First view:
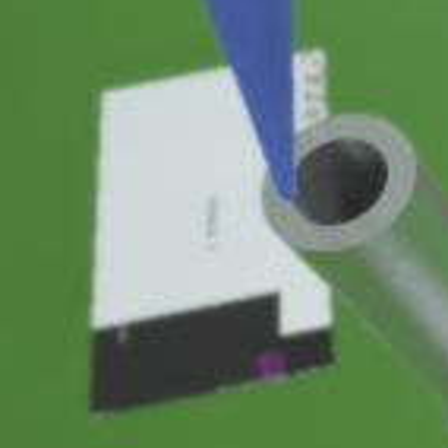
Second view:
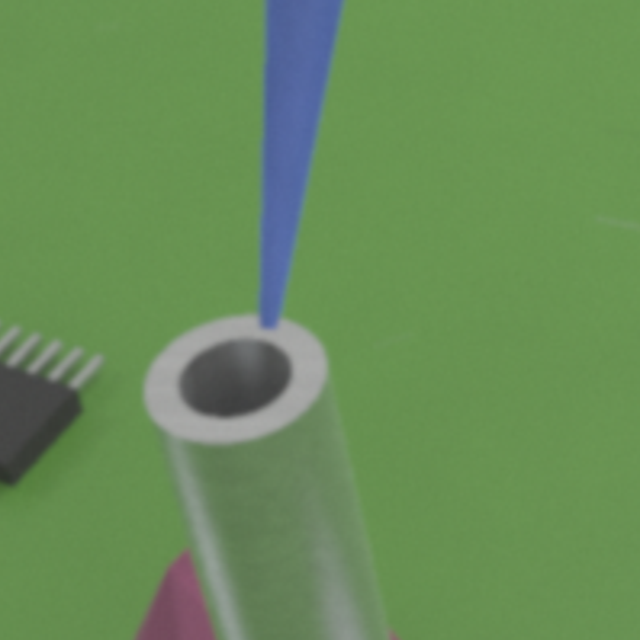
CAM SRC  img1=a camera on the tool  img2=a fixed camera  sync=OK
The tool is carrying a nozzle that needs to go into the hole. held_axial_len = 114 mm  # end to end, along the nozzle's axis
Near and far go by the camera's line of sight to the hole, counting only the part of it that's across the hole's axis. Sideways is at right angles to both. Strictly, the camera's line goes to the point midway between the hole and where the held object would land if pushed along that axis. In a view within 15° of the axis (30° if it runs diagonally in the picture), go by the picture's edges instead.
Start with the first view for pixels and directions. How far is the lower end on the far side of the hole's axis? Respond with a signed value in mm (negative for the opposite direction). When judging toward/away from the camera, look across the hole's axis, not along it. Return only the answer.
-6.0
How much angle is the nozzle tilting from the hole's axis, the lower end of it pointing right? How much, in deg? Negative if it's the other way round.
-15
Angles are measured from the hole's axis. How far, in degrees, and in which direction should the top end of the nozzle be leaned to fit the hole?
15° to the left
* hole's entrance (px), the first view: [338, 181]
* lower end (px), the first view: [286, 192]
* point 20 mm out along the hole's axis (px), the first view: [247, 73]
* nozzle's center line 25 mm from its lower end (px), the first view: [258, 44]
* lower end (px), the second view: [268, 325]
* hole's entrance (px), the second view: [235, 377]
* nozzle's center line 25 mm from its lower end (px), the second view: [297, 58]
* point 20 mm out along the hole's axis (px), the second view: [190, 209]
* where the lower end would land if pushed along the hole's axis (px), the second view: [290, 413]
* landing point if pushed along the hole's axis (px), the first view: [333, 243]
